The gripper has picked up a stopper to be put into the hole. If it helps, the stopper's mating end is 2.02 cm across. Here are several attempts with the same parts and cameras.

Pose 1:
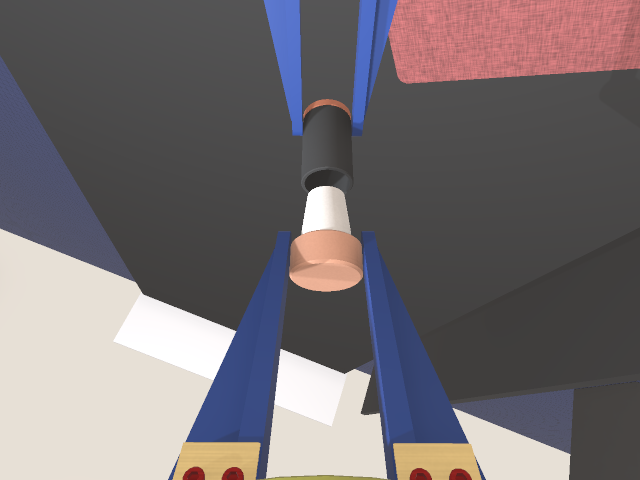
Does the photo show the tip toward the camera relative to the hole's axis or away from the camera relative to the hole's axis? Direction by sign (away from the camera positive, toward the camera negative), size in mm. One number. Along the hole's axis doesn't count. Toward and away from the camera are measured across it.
-7.7

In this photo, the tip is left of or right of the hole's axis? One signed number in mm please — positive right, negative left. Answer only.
-0.5

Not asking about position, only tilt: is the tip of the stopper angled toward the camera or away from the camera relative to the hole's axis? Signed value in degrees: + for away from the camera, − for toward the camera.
0.0

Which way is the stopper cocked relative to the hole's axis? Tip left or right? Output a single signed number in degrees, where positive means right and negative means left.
0.0

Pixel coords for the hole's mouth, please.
[327, 184]

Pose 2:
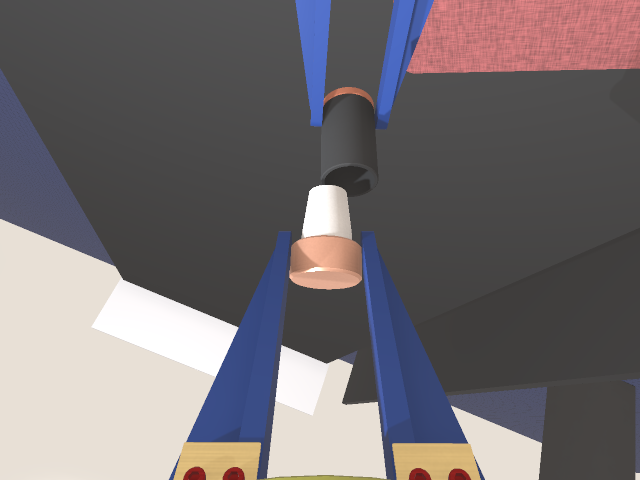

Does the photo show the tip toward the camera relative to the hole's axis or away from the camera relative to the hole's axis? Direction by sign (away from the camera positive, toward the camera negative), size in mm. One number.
4.1

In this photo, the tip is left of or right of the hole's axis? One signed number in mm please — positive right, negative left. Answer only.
-9.0

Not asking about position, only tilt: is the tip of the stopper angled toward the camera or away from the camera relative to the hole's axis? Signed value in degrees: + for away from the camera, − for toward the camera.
-6.9

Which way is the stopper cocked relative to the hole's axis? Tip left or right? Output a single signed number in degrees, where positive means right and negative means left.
1.5

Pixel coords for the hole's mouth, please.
[349, 181]

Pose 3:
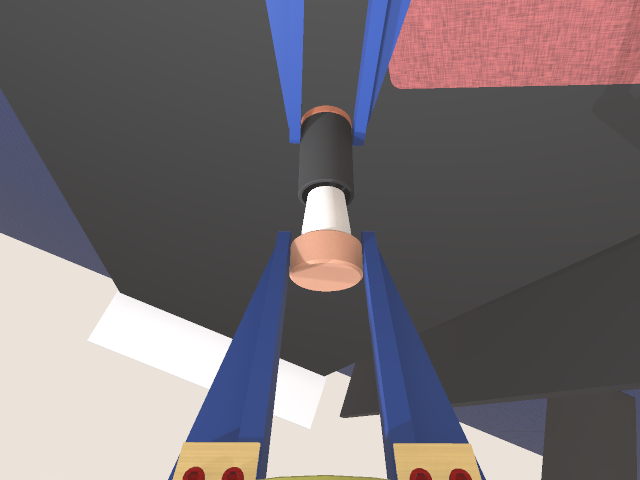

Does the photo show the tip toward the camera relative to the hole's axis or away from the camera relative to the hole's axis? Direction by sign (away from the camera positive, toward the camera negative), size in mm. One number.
0.0

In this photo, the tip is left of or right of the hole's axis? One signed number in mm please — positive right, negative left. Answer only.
0.0

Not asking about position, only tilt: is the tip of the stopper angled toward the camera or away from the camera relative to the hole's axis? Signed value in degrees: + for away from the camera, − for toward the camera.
0.0

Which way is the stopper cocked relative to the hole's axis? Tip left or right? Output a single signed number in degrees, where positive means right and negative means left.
0.0

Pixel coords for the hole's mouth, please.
[326, 196]

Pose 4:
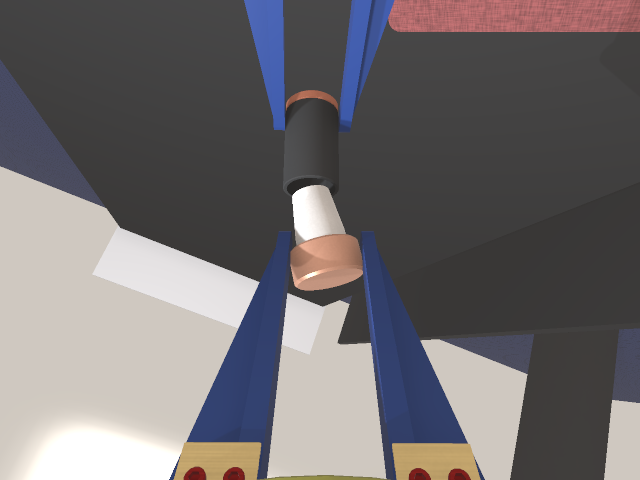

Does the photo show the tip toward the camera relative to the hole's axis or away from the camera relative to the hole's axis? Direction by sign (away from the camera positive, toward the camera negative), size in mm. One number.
-1.8

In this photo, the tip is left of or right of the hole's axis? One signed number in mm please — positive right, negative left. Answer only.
-0.2

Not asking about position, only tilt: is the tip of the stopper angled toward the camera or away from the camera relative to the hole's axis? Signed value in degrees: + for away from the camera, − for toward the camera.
0.4

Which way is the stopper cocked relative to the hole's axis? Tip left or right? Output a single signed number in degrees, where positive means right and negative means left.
-12.4

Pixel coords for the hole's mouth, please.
[311, 189]
